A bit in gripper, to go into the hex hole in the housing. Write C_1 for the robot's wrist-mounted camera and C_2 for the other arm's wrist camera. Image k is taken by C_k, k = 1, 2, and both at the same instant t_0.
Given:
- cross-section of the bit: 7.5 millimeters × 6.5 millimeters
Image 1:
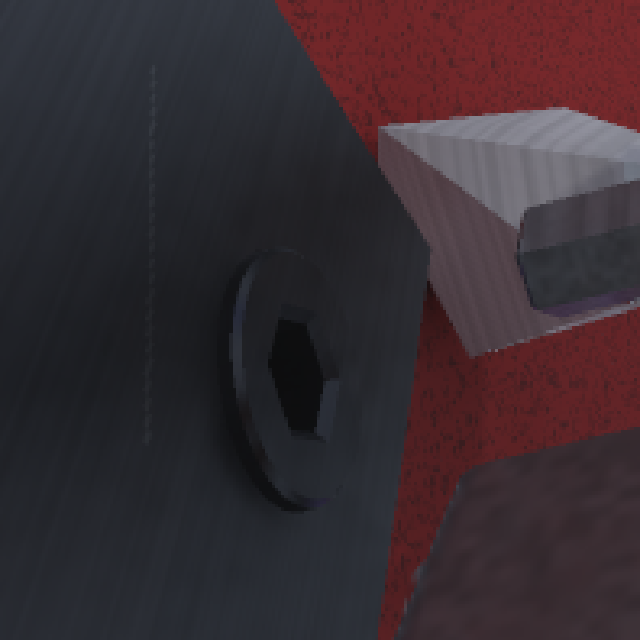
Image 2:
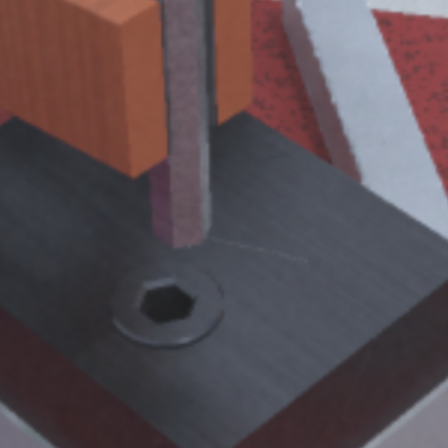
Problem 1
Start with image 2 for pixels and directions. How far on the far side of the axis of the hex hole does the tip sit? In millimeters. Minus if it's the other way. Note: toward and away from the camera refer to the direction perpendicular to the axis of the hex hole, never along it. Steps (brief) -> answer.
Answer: Image 2: tip at (182, 232), hex hole at (165, 300)
Image 1: tip at (536, 264), hex hole at (305, 372)
Let g be the gap along the axis, d the offset away from image 2's camera, and s the offset to the right in image 2
s ≈ 2.5 mm
In image 2 it looks 8.3 mm out along the axis: 0.7 g + 0.71 d - 0.01 s = 8.3
In image 1 it looks 14.4 mm out along the axis: 0.9 g - 0.43 d - 0.04 s = 14.4
Solving: g = 14.8 mm, d = -2.8 mm
So: -2.8
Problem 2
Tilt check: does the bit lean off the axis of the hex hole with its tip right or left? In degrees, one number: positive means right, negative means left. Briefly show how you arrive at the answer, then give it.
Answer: Tip at (182, 232)
30 mm back along its center line: (172, 17)
If it were straight, that would be at (176, 29)
The difference has a component of 4.1 px left
At about 8.95 px/mm, that's 4.1 / 8.95 = 0.5 mm
Its back end leans asin(0.5 / 30) = 1° that way, so its tip points right
So: 1
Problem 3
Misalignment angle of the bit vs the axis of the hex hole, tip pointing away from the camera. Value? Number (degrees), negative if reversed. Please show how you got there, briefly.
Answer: Tip at (182, 232)
30 mm back along its center line: (172, 17)
If it were straight, that would be at (176, 29)
The difference has a component of 13.5 px away from the camera
At about 5.62 px/mm, that's 13.5 / 5.62 = 2.4 mm
Its back end leans asin(2.4 / 30) = 5° that way, so its tip points toward the camera
So: -5
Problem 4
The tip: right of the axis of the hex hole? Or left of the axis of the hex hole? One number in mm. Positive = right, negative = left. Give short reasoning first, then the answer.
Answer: Tip at (182, 232), hex hole at (165, 300)
Gap along the axis ≈ 14.7 mm
Pushed straight in, it lands at (184, 314)
Its miss has a component of 18.2 px right
Scale that way ≈ 7.38 px/mm
Offset = 18.2 / 7.38 = 2.5 mm
So: 2.5
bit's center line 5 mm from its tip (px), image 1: (610, 246)
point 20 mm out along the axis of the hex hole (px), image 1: (616, 288)
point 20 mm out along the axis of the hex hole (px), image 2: (161, 185)
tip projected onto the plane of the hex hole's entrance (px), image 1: (316, 324)
